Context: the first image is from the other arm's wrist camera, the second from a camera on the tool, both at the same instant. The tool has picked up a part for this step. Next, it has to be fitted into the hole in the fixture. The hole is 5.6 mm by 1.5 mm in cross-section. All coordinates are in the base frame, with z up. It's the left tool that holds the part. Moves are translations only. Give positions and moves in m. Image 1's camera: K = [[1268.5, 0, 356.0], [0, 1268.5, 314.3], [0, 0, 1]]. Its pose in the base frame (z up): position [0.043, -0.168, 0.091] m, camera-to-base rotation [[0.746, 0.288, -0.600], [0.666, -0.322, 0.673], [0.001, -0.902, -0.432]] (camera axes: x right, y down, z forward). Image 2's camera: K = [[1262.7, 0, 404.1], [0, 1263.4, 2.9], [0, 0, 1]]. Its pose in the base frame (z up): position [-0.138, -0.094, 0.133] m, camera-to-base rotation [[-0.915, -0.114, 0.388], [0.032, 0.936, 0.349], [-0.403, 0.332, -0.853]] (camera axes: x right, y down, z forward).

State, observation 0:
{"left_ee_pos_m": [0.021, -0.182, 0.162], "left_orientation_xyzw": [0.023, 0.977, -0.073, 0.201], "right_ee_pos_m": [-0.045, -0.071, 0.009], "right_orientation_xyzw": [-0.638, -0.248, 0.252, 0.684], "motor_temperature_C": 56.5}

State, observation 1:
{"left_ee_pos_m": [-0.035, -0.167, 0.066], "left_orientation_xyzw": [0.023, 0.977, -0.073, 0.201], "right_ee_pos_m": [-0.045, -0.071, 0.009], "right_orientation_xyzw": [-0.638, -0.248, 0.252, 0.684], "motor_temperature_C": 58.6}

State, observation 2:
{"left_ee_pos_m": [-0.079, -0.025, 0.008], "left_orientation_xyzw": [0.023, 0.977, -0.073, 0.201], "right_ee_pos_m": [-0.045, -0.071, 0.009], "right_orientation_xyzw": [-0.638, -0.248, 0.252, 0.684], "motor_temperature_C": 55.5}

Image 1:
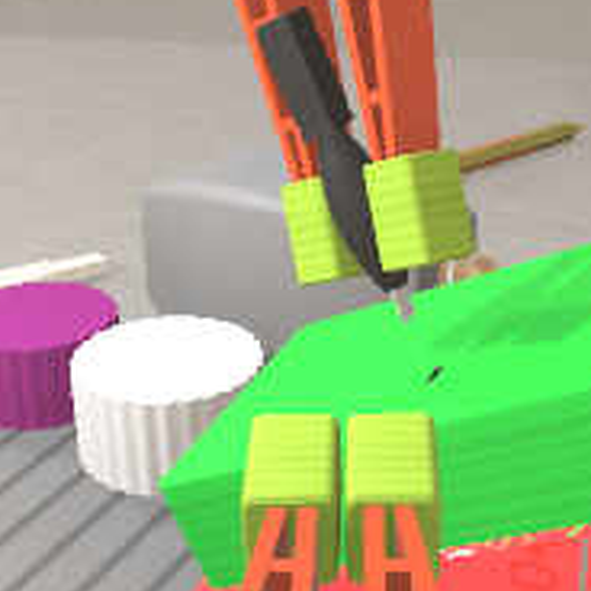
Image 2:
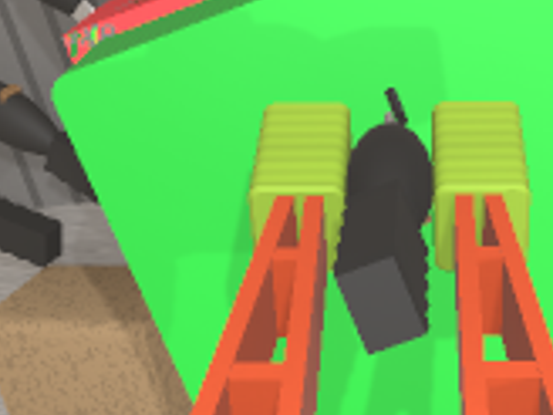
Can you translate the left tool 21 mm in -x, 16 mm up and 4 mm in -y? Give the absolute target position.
[-0.100, -0.029, 0.024]
